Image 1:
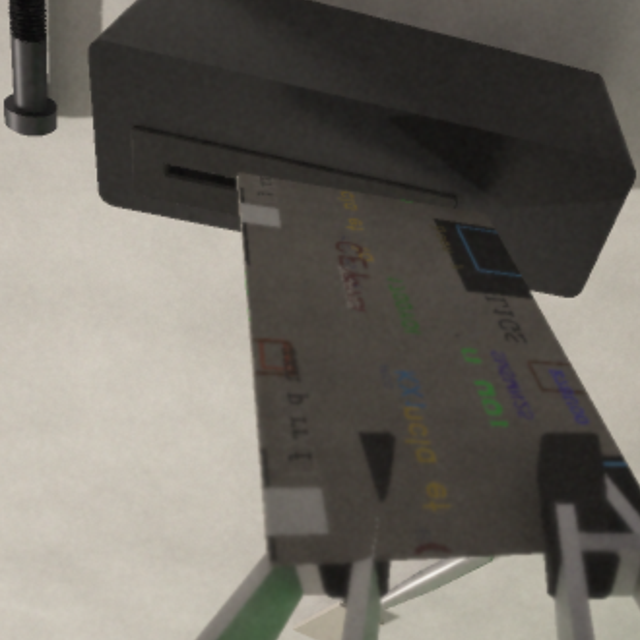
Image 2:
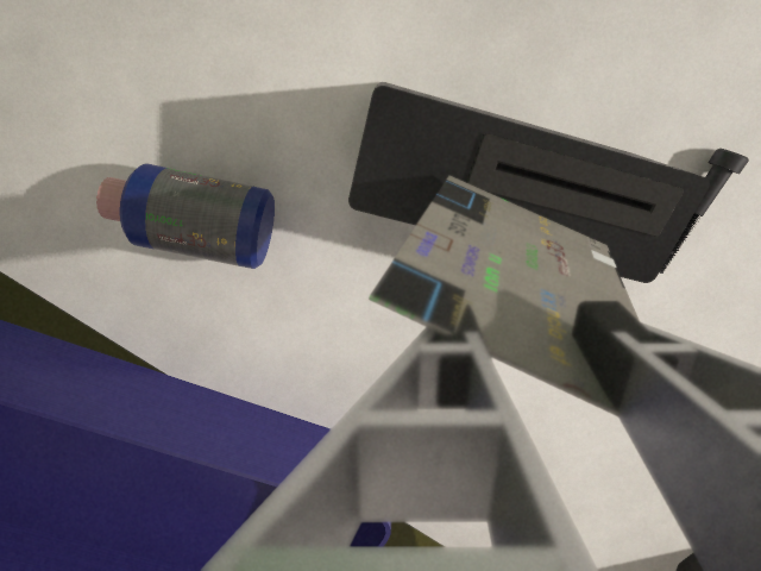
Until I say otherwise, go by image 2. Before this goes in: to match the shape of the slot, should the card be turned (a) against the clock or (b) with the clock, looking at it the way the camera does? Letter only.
a
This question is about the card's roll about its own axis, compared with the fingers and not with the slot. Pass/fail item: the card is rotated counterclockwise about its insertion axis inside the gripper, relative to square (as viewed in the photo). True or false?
False
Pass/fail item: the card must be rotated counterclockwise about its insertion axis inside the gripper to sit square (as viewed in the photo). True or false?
True
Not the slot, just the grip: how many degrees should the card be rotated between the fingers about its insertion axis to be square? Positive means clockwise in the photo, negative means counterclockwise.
-20°
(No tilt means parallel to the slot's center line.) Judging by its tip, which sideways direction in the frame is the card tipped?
Right
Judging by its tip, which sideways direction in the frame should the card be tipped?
Left
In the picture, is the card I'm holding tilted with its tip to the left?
No
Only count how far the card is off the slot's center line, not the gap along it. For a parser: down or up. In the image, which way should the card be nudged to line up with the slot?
up
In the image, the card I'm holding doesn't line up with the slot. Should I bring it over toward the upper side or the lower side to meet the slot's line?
upper
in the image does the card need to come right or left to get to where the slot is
right
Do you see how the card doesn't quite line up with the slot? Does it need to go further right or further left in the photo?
It needs to go further right.
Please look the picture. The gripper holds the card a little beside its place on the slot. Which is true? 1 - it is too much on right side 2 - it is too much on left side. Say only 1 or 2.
2
